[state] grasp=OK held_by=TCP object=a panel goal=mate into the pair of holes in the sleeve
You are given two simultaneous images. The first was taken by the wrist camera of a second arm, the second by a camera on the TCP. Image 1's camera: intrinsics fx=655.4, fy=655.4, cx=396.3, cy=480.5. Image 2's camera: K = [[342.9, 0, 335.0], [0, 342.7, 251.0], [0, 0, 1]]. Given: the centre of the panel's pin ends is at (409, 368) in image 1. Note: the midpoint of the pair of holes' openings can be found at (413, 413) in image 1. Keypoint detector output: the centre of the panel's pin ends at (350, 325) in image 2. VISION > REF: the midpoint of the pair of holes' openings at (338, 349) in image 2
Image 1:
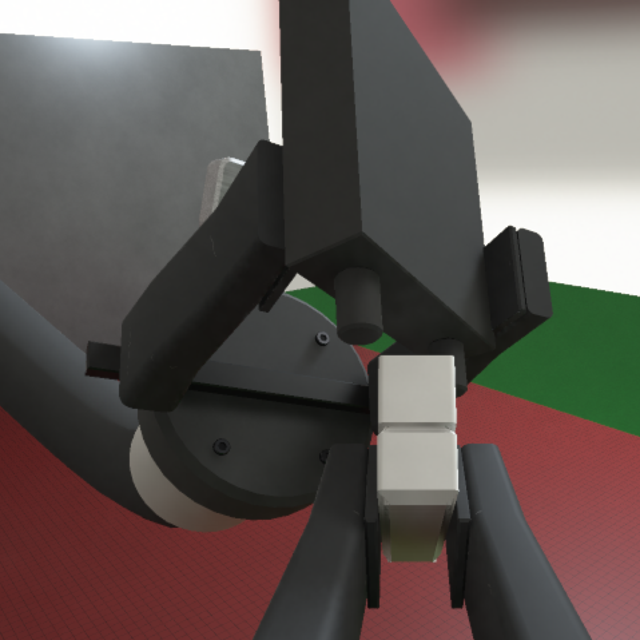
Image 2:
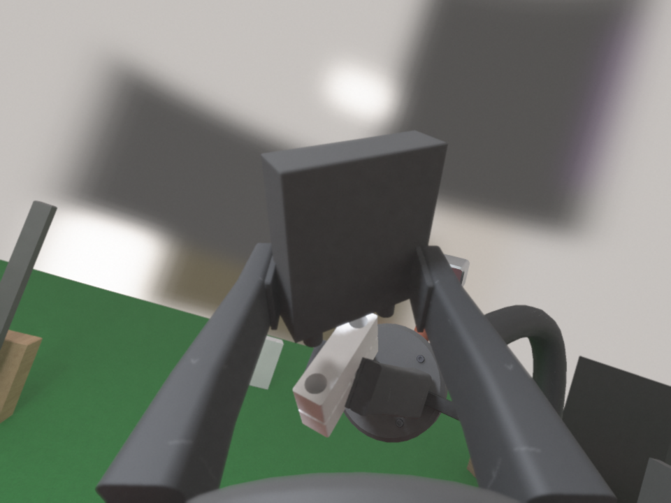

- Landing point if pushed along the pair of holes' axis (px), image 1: (410, 393)
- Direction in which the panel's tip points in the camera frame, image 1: [0.06, 0.97, -0.24]
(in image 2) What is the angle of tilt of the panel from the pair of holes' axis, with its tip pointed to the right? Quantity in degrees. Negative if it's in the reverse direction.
-6
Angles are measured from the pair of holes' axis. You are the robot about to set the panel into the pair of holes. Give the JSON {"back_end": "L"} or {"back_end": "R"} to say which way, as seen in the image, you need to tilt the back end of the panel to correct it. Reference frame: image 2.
{"back_end": "L"}
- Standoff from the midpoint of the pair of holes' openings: 5.6 mm
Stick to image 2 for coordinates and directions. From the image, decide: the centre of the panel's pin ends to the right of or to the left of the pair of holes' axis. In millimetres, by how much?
Right, 6.1 mm
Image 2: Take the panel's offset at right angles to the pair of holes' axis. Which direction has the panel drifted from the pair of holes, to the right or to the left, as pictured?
It has drifted to the right.
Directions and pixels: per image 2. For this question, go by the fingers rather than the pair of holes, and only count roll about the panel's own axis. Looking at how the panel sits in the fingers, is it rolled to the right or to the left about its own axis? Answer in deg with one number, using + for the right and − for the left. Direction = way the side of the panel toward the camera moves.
29
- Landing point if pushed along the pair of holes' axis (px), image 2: (351, 334)
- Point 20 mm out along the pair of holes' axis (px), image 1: (412, 331)
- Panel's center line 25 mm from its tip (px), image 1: (401, 258)
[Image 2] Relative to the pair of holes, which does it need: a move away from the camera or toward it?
toward
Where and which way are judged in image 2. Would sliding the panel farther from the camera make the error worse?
Yes
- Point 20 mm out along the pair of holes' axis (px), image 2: (334, 317)
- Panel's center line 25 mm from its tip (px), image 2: (352, 280)
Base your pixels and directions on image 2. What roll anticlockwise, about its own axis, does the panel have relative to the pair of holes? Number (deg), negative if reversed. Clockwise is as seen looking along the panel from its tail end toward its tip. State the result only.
-32
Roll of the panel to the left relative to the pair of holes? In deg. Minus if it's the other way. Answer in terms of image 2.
32
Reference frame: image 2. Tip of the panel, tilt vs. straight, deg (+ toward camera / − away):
2°
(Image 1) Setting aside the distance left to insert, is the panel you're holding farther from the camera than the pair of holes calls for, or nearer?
Nearer
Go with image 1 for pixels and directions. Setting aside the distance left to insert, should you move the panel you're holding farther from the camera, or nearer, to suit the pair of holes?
Farther
